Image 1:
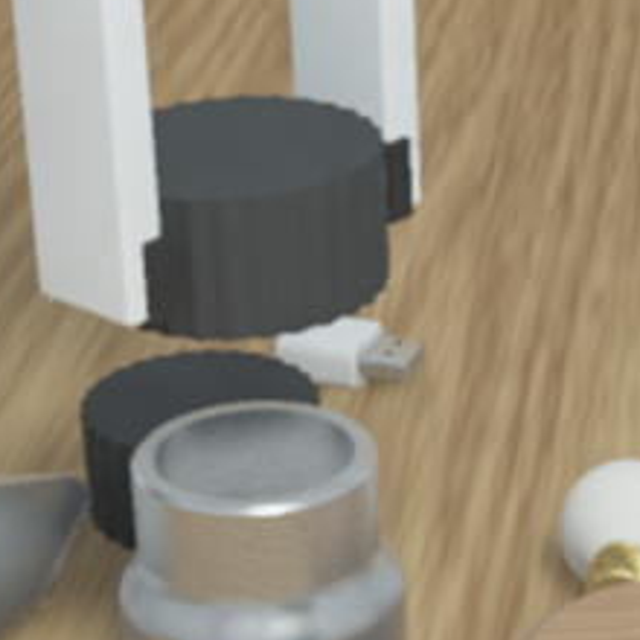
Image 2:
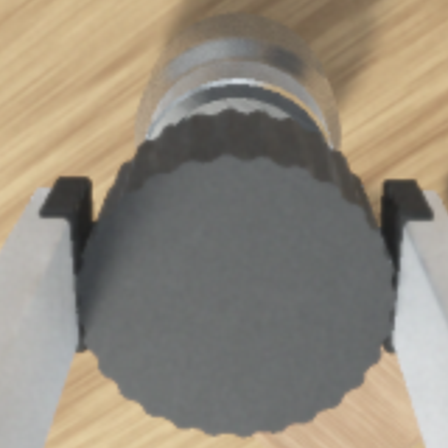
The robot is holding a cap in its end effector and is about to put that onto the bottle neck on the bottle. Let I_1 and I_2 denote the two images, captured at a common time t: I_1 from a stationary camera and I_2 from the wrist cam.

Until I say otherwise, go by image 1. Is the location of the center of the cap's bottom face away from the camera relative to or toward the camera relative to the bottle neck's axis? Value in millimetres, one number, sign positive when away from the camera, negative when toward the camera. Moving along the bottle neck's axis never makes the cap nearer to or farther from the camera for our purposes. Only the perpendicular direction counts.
0.0

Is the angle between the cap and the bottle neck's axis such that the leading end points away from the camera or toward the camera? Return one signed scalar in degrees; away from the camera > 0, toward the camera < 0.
0
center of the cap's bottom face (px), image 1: (243, 281)
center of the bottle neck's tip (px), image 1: (254, 453)
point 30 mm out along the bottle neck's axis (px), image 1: (243, 289)
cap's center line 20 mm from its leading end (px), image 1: (235, 166)
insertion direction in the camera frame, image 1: [0.06, 0.90, 0.43]
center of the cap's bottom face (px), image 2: (237, 241)
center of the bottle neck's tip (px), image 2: (237, 177)
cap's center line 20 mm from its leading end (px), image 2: (236, 296)
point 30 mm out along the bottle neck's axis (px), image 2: (237, 237)
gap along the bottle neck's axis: 31.4 mm
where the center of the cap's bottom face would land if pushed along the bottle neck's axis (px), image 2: (237, 177)
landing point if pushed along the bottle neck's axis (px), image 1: (254, 453)

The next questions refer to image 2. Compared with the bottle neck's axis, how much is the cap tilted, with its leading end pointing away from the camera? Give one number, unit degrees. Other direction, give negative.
0
